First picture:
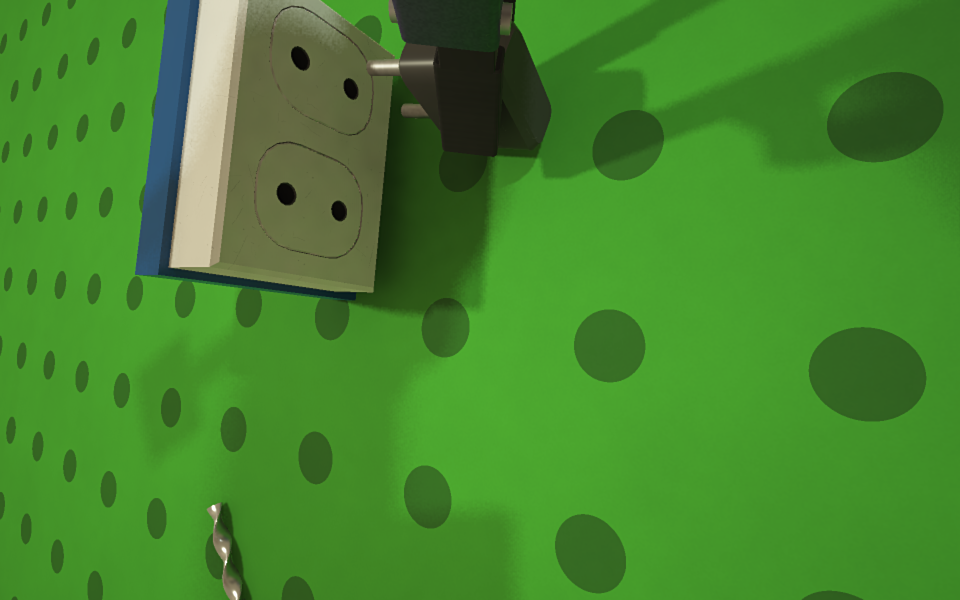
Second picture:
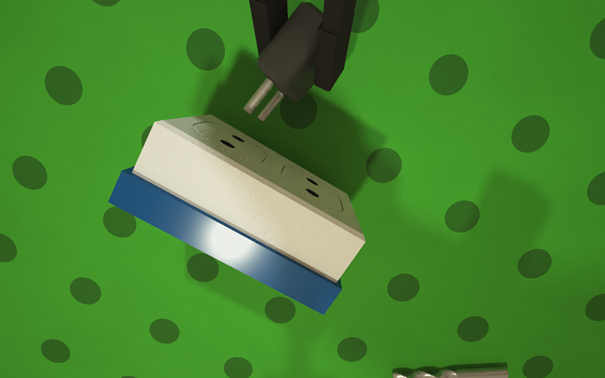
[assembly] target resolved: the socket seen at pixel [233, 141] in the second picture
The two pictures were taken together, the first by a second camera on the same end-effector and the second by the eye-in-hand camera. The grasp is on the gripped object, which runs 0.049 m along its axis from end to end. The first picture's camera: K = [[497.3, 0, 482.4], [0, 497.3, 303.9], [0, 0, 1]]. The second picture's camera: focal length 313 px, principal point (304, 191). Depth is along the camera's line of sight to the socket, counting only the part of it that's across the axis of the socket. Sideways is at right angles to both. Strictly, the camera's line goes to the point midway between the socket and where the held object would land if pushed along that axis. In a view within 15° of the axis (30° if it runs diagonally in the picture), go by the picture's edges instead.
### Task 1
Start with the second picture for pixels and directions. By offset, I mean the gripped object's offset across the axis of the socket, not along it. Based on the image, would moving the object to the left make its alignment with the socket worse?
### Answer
No

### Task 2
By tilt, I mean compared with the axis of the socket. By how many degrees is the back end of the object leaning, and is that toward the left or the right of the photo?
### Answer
10°, toward the right.

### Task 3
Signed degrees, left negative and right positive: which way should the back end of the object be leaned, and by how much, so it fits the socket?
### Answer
-10°

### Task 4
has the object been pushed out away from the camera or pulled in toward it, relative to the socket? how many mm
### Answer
pushed out away from the camera, 13.6 mm

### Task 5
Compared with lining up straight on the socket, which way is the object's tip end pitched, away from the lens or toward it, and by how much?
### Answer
Toward the lens, 3°

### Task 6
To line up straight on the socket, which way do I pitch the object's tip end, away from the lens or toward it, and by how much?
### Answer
Away from the lens, 3°

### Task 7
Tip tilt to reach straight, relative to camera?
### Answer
3° away from the camera.
